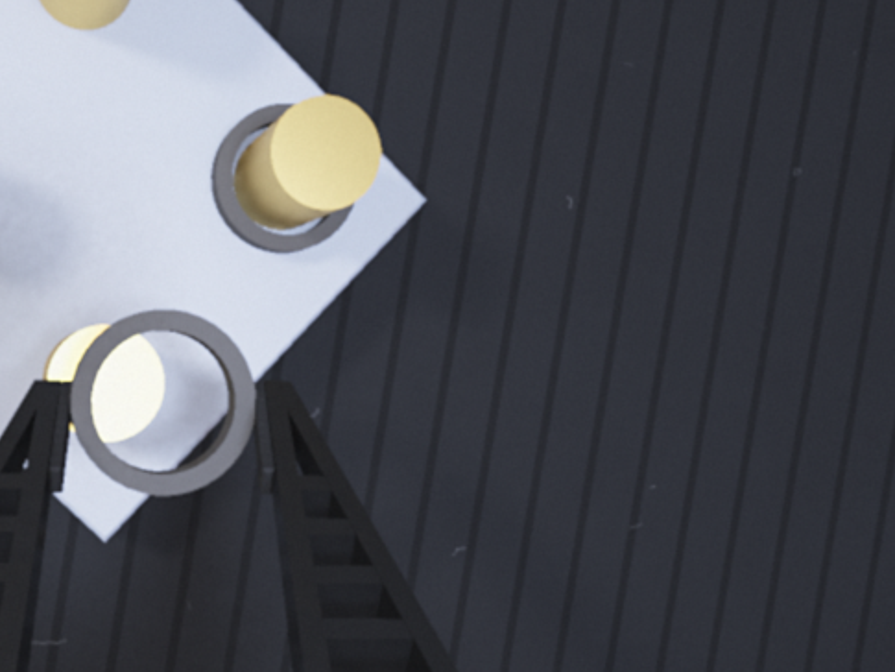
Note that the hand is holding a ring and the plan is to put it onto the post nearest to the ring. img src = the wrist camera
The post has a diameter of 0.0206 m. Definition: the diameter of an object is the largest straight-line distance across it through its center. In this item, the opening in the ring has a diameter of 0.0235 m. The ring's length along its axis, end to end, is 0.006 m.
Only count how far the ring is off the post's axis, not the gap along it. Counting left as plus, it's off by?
-8 mm
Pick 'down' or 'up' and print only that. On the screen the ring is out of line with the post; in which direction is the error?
down
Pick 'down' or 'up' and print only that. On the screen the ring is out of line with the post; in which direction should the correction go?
up
